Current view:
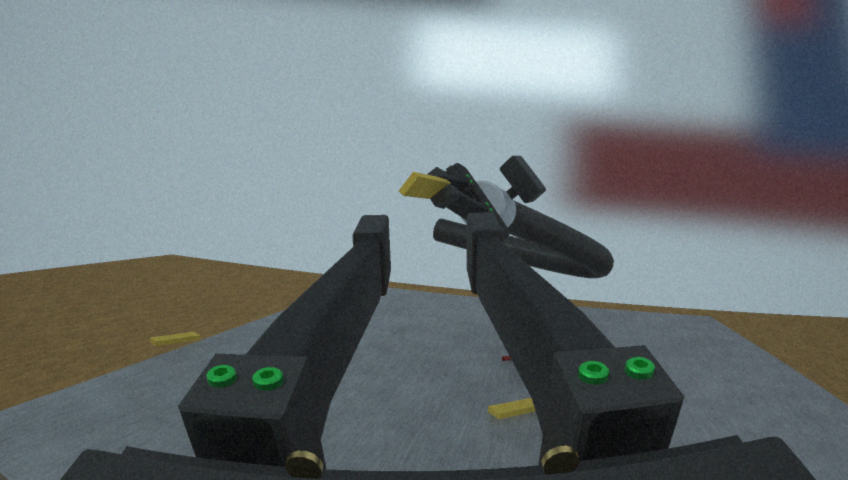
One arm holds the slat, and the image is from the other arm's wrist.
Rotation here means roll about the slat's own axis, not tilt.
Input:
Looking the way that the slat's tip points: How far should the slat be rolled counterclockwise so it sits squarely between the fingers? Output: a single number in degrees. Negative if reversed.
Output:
12.6

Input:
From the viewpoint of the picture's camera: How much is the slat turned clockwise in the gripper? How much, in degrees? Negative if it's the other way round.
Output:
-12.6

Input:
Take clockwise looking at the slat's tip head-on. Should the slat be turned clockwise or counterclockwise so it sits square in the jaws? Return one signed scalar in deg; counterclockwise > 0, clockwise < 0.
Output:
-12.6
